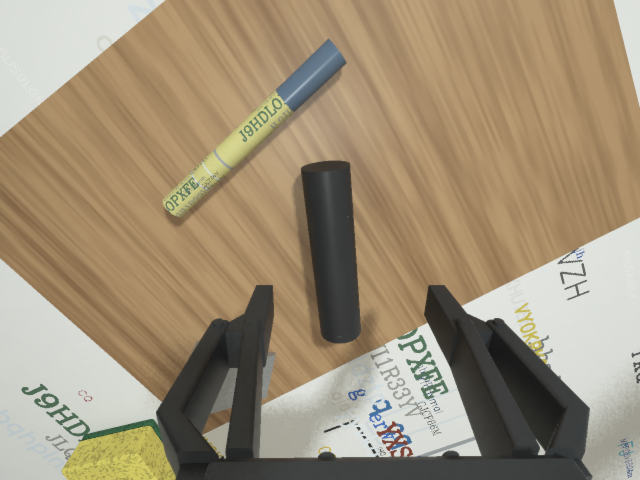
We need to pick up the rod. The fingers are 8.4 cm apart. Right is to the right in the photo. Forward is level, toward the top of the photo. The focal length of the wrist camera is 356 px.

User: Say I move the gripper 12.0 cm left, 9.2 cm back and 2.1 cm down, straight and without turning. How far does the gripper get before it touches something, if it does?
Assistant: All the way

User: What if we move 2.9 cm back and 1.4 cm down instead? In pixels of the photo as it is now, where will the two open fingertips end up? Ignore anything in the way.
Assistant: (278, 327) and (413, 327)

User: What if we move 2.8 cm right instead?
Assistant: (324, 300) and (476, 300)

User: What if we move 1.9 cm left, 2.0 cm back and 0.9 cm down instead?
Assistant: (245, 321) and (386, 321)
